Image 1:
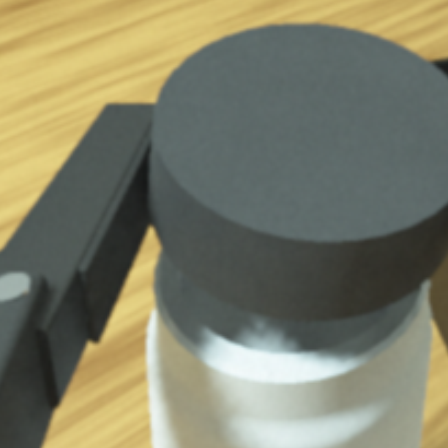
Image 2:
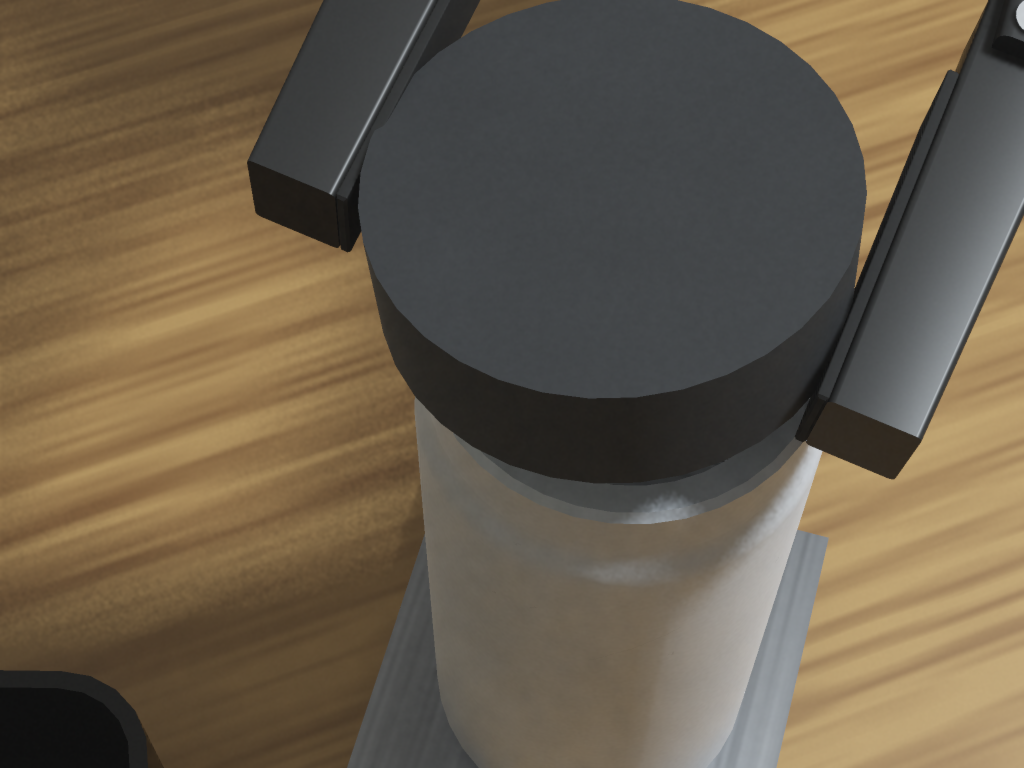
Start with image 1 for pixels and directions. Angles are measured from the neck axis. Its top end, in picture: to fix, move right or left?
left
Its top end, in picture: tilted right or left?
right
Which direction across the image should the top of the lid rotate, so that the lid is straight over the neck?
Left
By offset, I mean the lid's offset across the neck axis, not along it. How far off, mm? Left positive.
-1.8 mm
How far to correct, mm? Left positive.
1.8 mm
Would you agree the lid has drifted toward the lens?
No
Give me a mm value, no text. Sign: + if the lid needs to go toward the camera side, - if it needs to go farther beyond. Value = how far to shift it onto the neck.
1.4
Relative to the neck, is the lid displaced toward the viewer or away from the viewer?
Away from the viewer
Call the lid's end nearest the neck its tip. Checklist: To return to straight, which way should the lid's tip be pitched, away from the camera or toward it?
The tip should be pitched 3° toward the camera.
